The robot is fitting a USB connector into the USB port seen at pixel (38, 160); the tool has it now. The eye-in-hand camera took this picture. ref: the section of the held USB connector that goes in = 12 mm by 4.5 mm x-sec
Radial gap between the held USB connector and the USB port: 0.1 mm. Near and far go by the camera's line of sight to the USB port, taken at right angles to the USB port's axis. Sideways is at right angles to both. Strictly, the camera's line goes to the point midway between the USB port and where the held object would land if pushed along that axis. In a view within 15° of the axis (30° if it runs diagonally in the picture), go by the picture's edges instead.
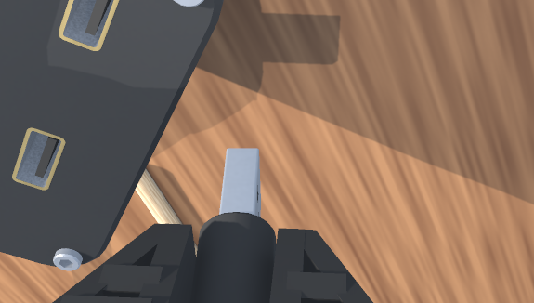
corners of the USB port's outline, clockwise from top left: (31, 130), (61, 140), (44, 187), (15, 178)
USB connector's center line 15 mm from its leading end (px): (237, 264)
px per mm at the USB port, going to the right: 6.6
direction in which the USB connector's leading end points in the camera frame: [-0.01, -0.63, 0.78]
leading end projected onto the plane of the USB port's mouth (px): (250, 138)
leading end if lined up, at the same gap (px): (20, 197)

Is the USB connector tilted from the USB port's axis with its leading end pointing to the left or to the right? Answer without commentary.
left

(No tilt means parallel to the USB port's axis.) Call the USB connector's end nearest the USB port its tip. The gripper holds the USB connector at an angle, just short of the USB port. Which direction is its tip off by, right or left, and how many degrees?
Left, 3 degrees

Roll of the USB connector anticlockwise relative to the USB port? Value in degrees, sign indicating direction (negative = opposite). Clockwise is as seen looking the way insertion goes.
25

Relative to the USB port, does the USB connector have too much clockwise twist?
No.

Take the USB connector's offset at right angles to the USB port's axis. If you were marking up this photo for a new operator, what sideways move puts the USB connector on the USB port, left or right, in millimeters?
Left, 30 mm

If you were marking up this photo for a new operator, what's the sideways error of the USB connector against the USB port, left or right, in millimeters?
Right, 30 mm

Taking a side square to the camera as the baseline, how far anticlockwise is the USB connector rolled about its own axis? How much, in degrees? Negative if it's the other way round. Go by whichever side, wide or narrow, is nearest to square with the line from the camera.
5

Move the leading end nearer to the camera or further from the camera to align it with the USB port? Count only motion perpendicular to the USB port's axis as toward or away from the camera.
further

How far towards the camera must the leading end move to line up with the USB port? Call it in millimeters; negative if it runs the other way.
-17
